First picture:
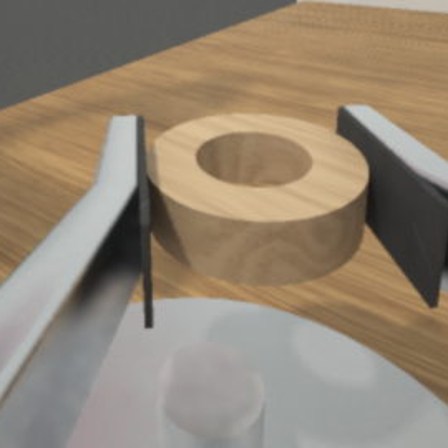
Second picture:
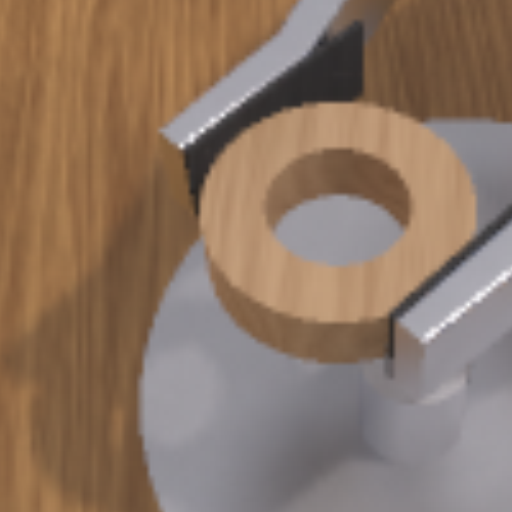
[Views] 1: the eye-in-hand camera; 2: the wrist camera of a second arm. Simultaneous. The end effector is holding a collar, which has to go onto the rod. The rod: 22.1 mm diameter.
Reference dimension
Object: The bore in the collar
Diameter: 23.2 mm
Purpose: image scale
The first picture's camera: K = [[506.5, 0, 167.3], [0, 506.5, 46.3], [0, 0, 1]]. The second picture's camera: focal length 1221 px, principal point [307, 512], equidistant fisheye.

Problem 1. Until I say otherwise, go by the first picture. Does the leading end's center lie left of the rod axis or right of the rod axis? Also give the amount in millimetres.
right, 8.0 mm
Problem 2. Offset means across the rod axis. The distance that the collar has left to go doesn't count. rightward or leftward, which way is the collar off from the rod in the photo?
rightward
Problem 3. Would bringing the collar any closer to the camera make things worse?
No
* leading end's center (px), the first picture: [252, 211]
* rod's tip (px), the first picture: [210, 385]
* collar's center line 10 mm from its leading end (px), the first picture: [252, 168]
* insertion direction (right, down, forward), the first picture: [0.02, 0.97, 0.25]
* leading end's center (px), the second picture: [338, 250]
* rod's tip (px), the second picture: [415, 353]
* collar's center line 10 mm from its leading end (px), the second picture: [338, 215]
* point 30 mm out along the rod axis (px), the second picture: [421, 264]
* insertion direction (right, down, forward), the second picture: [0.05, 0.38, 0.92]
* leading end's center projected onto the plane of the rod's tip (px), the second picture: [342, 352]
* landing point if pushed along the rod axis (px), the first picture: [248, 344]
